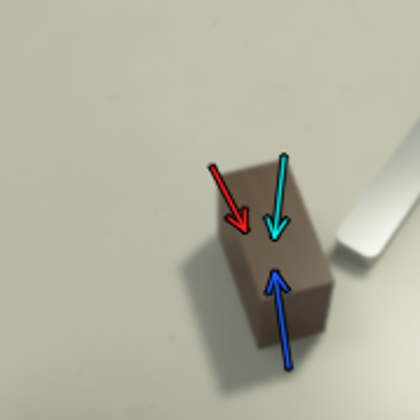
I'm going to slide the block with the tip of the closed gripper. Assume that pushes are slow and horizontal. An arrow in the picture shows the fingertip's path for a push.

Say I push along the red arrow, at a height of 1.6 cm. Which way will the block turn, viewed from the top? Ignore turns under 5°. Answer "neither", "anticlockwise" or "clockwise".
neither
